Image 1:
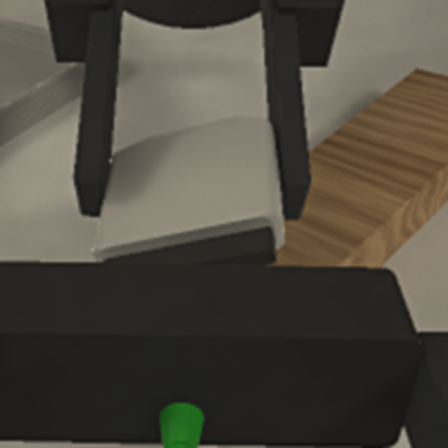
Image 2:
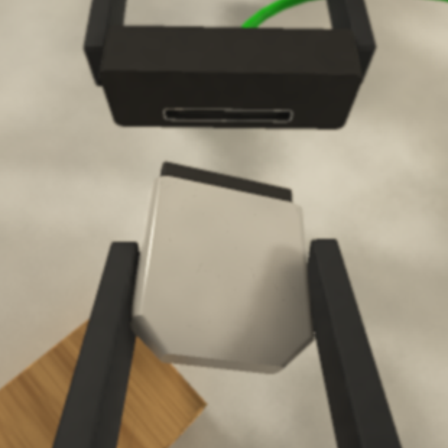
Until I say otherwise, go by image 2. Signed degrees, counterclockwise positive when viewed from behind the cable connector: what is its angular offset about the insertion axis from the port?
-17.0
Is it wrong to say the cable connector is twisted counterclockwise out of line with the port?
Yes
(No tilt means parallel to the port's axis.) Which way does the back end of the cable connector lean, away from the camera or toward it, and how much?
Toward the camera, 6.9 degrees.
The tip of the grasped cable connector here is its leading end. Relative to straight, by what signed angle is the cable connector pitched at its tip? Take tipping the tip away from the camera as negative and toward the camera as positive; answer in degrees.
-6.9°
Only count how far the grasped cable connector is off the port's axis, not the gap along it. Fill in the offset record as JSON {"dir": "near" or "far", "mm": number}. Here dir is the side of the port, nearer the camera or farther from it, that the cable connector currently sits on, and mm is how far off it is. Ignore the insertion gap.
{"dir": "far", "mm": 0.9}
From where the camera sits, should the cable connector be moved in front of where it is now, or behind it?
in front
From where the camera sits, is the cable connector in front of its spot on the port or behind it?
behind
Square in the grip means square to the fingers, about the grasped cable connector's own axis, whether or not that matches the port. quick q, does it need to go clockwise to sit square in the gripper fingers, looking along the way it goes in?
no
